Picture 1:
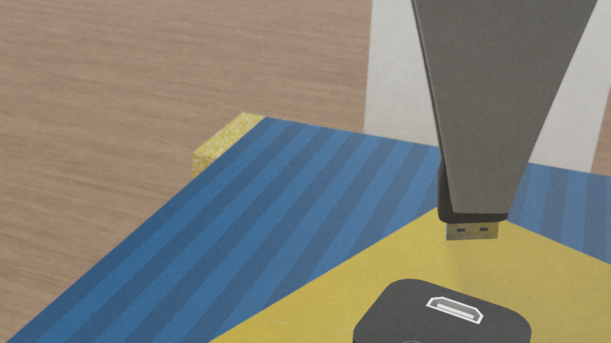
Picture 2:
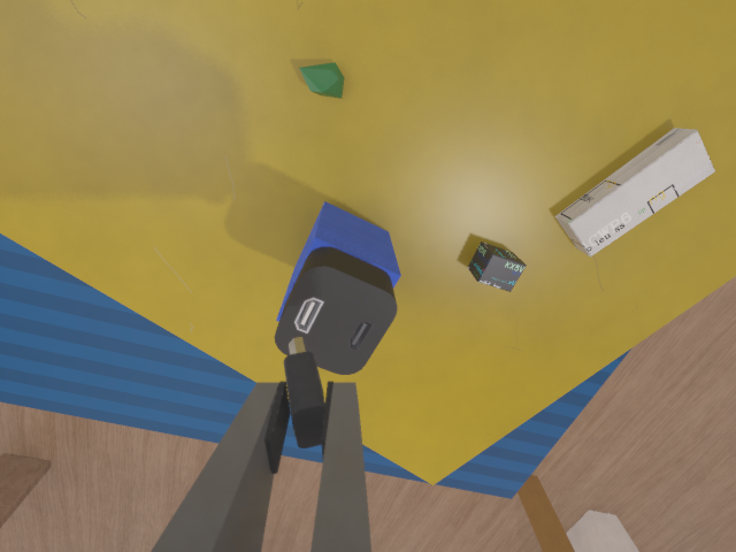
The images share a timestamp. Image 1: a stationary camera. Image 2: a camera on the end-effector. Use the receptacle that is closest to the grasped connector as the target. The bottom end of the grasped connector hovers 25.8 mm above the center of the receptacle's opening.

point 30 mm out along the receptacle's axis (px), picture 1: [468, 222]
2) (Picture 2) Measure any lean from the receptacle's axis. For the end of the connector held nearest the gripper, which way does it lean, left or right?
right
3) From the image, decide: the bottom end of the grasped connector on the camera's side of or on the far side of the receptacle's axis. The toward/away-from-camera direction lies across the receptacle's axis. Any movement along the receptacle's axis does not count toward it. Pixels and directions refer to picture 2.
camera's side
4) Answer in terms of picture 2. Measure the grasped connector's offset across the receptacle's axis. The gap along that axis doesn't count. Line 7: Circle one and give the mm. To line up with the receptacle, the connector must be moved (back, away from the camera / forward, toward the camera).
Back, away from the camera, 1.0 mm
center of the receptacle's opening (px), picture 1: [455, 308]
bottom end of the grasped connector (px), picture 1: [470, 234]
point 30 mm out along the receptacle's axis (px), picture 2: [297, 364]
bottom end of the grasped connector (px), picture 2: [296, 353]
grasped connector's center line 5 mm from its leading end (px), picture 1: [471, 221]
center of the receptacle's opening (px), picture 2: [307, 314]
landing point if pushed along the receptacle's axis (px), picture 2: [305, 312]
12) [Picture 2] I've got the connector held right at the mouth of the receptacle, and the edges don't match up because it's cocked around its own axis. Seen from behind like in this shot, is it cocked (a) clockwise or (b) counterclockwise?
b
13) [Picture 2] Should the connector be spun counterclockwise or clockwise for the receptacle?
Clockwise
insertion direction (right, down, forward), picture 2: [-0.02, -0.45, 0.89]
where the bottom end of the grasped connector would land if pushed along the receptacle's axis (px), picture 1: [459, 307]
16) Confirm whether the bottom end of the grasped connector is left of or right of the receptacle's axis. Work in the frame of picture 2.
left
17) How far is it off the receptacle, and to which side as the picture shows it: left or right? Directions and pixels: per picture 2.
0.8 mm to the left
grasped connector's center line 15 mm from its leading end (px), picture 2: [303, 389]
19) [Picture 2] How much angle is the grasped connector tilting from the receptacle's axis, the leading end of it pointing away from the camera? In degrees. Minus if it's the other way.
-3
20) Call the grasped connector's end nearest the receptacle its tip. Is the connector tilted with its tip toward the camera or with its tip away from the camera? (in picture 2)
It's tilted 3° with its tip toward the camera.
